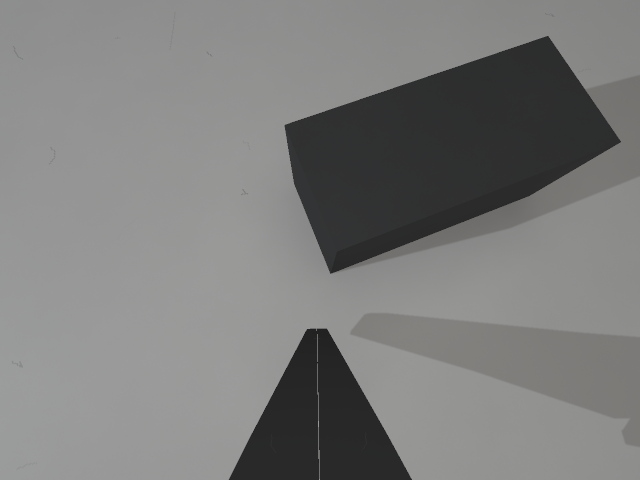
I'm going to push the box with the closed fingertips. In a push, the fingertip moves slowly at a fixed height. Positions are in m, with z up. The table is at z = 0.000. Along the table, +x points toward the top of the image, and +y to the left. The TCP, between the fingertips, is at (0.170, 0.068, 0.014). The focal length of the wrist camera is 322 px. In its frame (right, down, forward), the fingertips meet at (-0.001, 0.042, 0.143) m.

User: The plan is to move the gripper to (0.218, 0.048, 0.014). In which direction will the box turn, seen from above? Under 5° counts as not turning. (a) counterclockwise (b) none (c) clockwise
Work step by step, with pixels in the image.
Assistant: The push goes from (317, 335) to (358, 230).
In the image, it goes mostly up.
The center of mass is at (428, 166). Projected to the push's height, it's at (419, 179).
The push's line passes left of the center of mass.
Pushing up, left of the center of mass, turns it clockwise.
Answer: c

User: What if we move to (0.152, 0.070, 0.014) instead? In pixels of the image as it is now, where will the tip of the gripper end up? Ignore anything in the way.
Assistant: (311, 380)

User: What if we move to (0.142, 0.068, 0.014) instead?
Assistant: (316, 404)
